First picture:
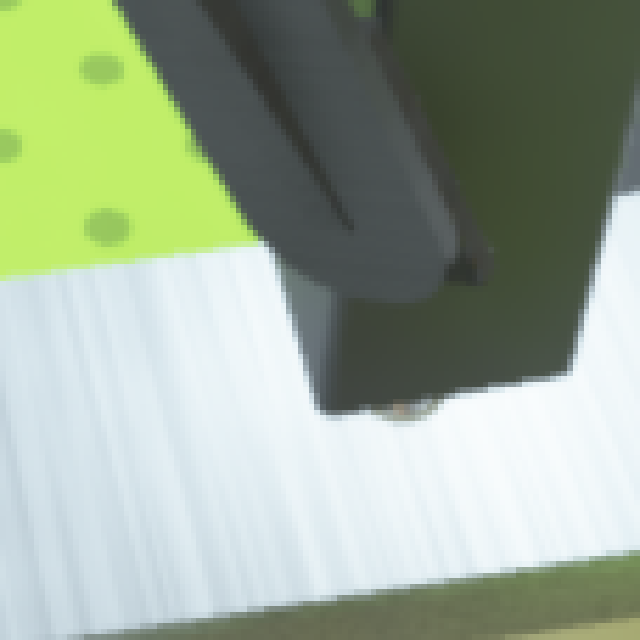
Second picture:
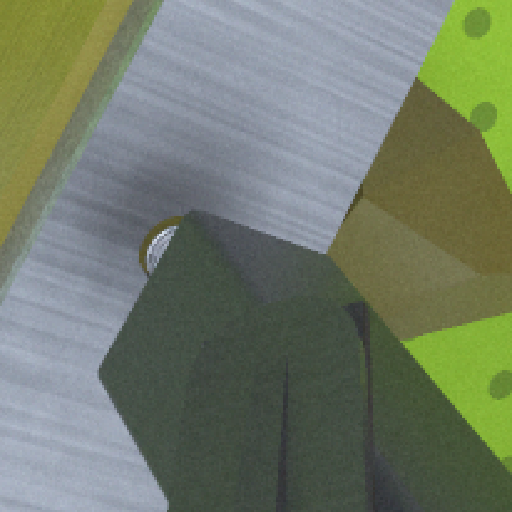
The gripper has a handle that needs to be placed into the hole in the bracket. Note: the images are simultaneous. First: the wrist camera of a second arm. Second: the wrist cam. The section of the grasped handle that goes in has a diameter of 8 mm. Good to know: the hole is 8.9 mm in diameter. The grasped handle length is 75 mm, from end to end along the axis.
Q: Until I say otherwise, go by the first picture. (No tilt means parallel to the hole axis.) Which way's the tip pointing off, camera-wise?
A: Away from the camera.

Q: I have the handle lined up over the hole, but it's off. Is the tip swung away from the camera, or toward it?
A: Away from the camera.

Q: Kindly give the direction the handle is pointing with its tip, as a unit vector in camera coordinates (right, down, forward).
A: [0.02, 0.61, 0.79]

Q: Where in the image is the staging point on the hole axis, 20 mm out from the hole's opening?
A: x=425, y=238

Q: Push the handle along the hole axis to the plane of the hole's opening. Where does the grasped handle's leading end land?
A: x=396, y=381

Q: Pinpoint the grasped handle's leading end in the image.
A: x=397, y=377

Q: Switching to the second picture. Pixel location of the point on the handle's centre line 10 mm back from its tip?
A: x=203, y=292

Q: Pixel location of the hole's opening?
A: x=174, y=250

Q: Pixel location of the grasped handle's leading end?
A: x=174, y=252

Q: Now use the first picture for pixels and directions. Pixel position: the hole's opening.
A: x=397, y=381

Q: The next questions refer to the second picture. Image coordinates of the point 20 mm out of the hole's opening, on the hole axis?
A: x=224, y=321

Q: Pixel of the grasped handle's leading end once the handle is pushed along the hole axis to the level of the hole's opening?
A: x=173, y=250

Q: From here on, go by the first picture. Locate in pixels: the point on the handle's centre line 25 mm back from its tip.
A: x=424, y=221
